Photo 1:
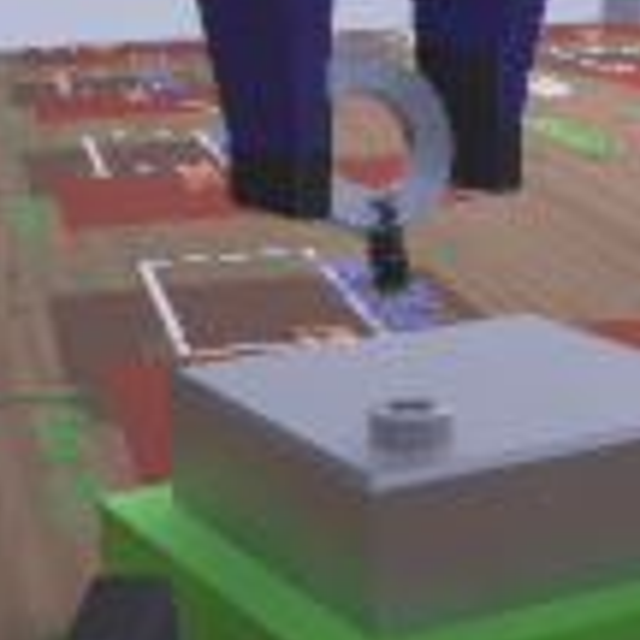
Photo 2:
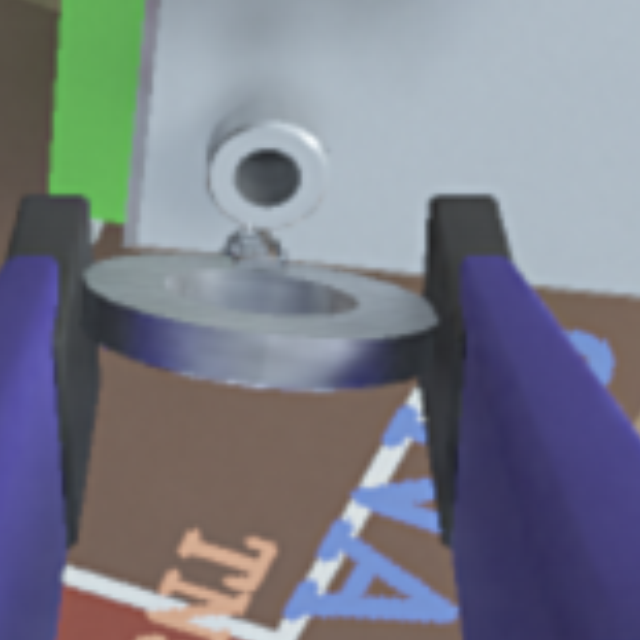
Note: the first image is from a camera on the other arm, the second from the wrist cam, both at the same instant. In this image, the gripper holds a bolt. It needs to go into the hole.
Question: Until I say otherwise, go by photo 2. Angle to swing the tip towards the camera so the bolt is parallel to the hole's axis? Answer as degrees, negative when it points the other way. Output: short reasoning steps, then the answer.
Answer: If it were straight, the bolt would be seen about 32° from end-on
It's seen about 11° from end-on
Its back end leans 32 - 11 = 21° nearer to the camera, so its tip points further from the camera
=> 21
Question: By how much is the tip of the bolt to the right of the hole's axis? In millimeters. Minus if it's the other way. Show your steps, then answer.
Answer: Tip at (253, 259), hole at (267, 178)
Gap along the axis ≈ 15.4 mm
Pushed straight in, it lands at (253, 173)
Its miss has a component of 13.9 px to the left
Scale that way ≈ 10.48 px/mm
Offset = 13.9 / 10.48 = 1.3 mm
=> -1.3
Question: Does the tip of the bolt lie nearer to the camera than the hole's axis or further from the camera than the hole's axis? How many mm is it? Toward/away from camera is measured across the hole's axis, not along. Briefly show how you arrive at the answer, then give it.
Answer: Photo 2: tip at (253, 259), hole at (267, 178)
Photo 1: tip at (396, 296), hole at (410, 406)
Let g be the gap along the axis, d the offset away from photo 2's camera, and s the offset to the right in photo 2
s ≈ -1.3 mm
In photo 2 it looks 7.0 mm out along the axis: 0.48 g + 0.87 d + 0.01 s = 7.0
In photo 1 it looks 14.8 mm out along the axis: 0.96 g - 0.22 d + 0.15 s = 14.8
Solving: g = 15.5 mm, d = -0.5 mm
=> 0.5 mm nearer
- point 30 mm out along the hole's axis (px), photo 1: (404, 187)
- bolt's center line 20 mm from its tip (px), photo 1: (365, 151)
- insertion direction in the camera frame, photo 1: [0.00, 0.95, 0.30]
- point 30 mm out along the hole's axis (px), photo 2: (269, 364)
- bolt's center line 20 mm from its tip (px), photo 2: (258, 311)
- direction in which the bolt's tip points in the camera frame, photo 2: [-0.02, -0.09, 1.00]
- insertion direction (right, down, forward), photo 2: [0.00, -0.44, 0.90]
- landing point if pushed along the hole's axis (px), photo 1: (399, 407)
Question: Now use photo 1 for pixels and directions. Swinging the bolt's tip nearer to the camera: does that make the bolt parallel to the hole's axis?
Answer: no
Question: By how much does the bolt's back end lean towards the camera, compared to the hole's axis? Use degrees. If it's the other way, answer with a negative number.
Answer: -18
